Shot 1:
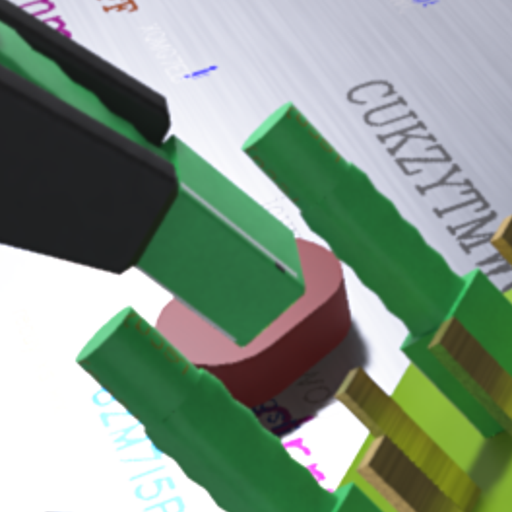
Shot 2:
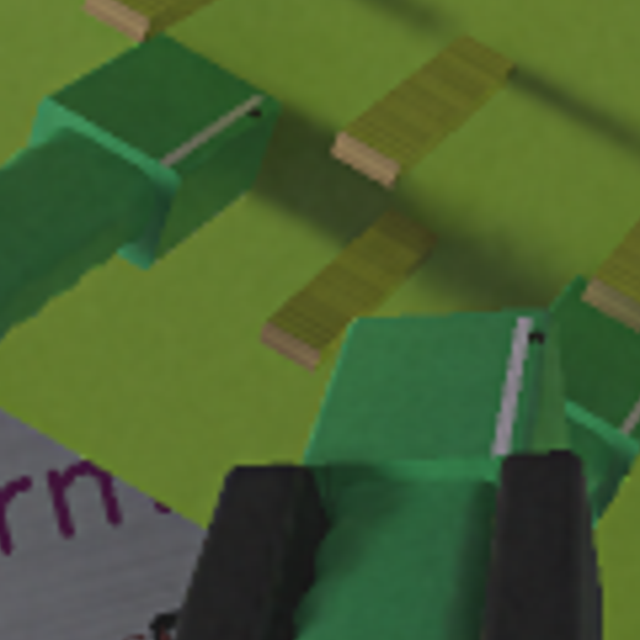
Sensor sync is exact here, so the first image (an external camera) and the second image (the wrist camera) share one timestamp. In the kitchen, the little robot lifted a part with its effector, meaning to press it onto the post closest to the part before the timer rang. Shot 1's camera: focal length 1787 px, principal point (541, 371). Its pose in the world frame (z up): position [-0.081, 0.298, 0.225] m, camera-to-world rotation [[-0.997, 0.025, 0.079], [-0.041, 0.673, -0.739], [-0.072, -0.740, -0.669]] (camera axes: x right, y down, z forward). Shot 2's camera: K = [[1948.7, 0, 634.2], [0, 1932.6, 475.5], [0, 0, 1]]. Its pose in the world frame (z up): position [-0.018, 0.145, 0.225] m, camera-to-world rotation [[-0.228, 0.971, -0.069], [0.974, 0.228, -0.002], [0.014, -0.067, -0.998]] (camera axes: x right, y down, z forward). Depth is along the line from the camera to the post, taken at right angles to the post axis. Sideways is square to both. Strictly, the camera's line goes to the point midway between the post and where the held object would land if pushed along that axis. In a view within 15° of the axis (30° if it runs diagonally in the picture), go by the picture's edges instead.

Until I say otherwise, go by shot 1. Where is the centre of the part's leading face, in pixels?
(268, 289)
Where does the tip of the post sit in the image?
(370, 452)
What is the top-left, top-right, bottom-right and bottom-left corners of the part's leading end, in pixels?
(231, 286), (294, 229), (308, 292), (242, 351)
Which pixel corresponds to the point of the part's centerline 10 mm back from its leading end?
(208, 242)
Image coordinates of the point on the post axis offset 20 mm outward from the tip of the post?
(259, 341)
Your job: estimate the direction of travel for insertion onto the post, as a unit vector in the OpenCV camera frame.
[0.64, 0.69, 0.34]
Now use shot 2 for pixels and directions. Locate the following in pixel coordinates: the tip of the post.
(616, 304)
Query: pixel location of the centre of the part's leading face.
(460, 382)
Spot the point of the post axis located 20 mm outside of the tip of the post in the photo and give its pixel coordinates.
(529, 418)
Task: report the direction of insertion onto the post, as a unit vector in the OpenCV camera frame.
[0.31, -0.49, 0.82]
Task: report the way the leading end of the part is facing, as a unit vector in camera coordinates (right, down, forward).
[0.03, -0.52, 0.85]
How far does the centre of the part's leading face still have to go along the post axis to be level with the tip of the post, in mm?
23.4 mm
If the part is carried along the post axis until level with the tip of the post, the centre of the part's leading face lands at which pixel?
(571, 253)
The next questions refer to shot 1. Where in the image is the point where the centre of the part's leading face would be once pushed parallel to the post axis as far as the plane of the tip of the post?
(397, 419)
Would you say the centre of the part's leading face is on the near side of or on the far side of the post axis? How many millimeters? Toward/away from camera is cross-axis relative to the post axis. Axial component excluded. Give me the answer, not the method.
Far side, 1.8 mm
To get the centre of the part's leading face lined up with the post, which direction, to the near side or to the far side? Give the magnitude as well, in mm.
Near side, 1.8 mm
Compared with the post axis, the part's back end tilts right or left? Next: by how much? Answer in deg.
Left, 6.9 deg
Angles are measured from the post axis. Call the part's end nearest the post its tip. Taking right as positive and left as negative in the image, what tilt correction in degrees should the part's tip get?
-6.9°
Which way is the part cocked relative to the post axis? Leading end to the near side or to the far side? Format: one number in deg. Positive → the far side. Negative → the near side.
+14.3
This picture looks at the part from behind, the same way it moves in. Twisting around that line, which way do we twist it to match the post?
Clockwise.
